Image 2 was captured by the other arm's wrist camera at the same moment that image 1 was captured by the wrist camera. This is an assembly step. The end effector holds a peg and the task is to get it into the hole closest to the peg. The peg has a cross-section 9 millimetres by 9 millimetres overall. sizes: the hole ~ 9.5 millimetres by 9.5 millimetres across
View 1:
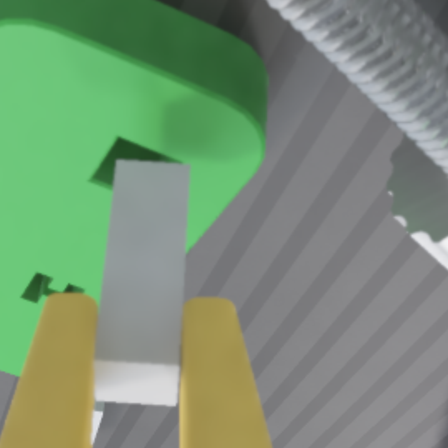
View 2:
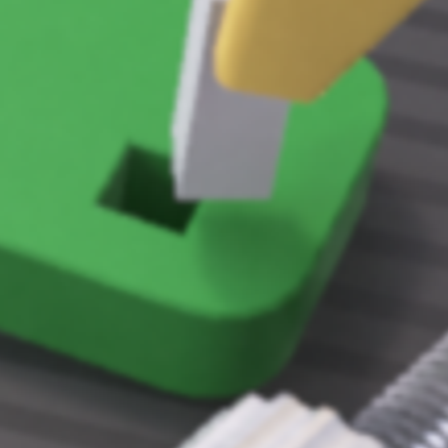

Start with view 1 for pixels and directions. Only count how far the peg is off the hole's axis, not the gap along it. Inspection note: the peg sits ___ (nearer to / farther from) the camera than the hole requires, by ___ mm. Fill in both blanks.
Nearer to, 5.5 mm
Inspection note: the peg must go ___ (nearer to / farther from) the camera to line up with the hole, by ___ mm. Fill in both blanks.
Farther from, 5.5 mm
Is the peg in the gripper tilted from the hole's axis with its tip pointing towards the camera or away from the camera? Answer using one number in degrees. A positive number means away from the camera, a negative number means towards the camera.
-1
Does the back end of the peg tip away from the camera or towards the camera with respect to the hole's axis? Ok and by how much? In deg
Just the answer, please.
away, 1°
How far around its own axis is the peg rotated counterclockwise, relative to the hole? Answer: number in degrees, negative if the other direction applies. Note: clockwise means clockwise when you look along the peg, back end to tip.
24
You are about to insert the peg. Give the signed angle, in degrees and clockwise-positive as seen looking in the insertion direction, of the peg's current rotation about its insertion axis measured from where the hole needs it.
-24°
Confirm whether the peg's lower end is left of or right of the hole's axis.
right
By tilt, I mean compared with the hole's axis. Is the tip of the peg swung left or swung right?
It's swung left.
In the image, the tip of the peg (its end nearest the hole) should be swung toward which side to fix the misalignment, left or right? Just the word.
right
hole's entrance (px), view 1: [136, 172]
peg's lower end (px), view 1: [152, 186]
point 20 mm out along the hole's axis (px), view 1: [115, 294]
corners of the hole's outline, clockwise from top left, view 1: [117, 138], [183, 164], [153, 204], [90, 180]
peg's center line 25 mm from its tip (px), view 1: [138, 360]
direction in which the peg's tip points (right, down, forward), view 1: [0.05, -0.81, 0.59]
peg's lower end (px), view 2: [221, 163]
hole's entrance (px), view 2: [157, 186]
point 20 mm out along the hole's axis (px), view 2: [182, 44]
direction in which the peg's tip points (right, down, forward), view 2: [0.06, 0.53, 0.84]
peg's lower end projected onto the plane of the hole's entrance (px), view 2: [211, 209]
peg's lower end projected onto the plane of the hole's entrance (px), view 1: [158, 147]
